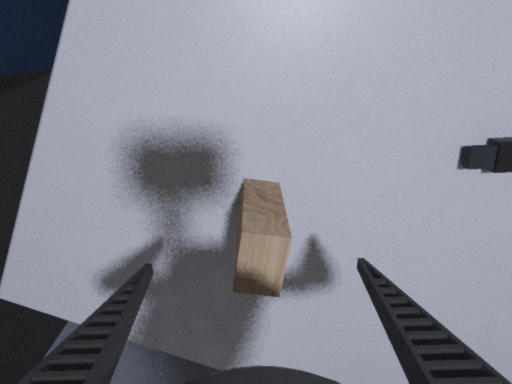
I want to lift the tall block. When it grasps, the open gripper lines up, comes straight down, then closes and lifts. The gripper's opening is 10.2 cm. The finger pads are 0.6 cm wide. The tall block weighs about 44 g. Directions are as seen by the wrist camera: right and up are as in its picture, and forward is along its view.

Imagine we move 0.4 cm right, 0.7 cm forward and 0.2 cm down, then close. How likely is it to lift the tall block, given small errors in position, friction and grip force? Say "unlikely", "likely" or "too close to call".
too close to call

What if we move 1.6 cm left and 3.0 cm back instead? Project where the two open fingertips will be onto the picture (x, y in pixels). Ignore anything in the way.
(93, 284) and (340, 278)

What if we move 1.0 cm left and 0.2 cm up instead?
(133, 264) and (338, 259)

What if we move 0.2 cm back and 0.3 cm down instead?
(151, 276) and (358, 271)
